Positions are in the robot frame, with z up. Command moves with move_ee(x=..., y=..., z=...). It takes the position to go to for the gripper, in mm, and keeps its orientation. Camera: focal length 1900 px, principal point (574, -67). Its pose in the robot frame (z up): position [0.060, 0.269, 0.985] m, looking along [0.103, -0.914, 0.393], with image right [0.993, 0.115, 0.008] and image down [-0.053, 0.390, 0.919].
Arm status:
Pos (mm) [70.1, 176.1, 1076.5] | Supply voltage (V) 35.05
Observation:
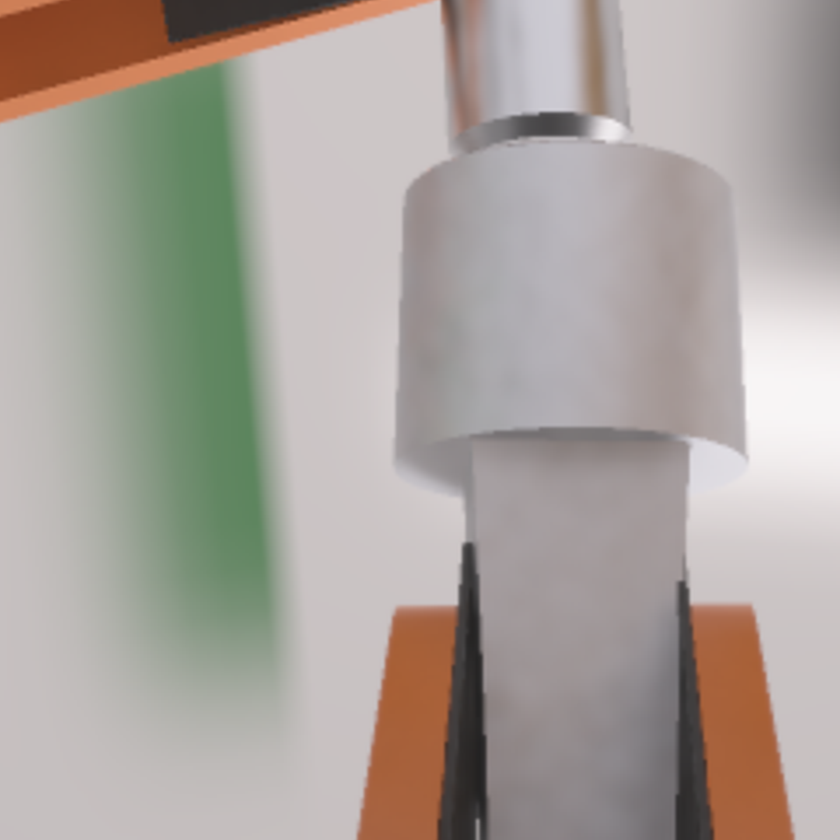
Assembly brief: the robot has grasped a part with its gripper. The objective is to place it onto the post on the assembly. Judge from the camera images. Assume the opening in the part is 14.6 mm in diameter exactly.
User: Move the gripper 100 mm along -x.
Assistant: move_ee(x=-29.9, y=176.1, z=1076.5)
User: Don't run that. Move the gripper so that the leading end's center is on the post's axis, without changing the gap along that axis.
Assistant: move_ee(x=68.9, y=170.9, z=1082.3)
